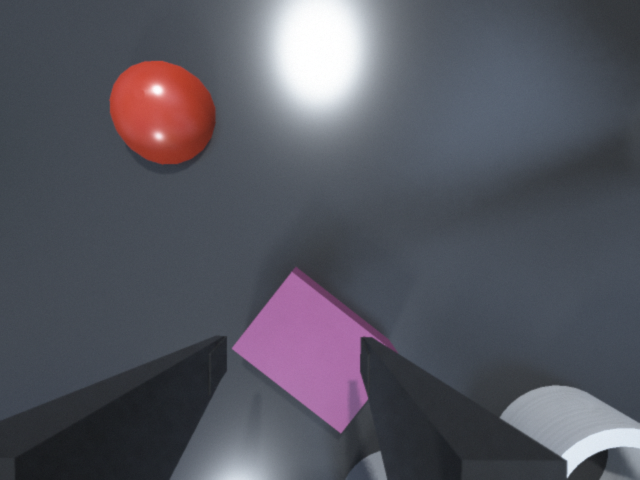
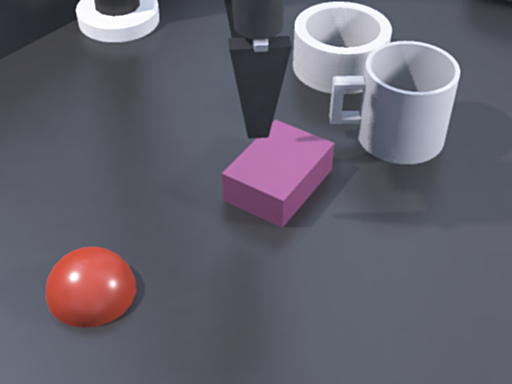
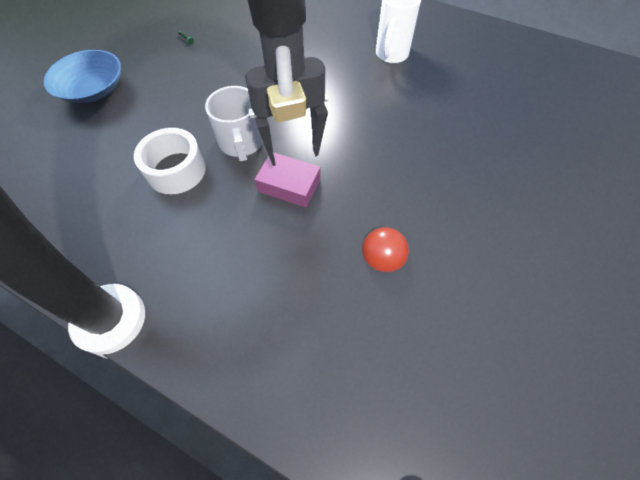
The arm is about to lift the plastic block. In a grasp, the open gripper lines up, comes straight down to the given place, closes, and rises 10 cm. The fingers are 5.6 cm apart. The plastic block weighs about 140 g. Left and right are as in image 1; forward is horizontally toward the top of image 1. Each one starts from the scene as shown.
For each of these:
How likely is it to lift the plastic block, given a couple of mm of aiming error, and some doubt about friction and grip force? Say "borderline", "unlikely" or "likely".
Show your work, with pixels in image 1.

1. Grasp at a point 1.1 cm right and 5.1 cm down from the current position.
Open fingertips: (272, 318) and (367, 319)
Their height above the table: 3.8 cm
Way in: clear.
Between the pads: nothing. They close 0.6 cm short of it.
Answer: unlikely

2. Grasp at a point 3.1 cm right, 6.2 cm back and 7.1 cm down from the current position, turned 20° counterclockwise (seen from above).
Open fingertips: (309, 419) and (389, 390)
Their height above the table: 1.8 cm
Way in: clear.
The fingers overlap it by 1.3 cm from their tips.
They meet a corner or a slope.
That's too steep for friction to hold.
Answer: unlikely
